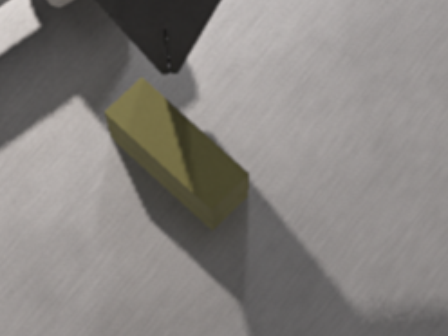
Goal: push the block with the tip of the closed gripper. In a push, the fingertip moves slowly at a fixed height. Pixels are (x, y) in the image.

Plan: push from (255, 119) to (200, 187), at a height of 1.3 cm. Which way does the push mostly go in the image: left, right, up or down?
down

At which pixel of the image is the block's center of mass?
(177, 154)

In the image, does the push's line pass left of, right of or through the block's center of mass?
Right of it

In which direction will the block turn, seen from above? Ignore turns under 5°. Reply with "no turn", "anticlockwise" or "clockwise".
clockwise
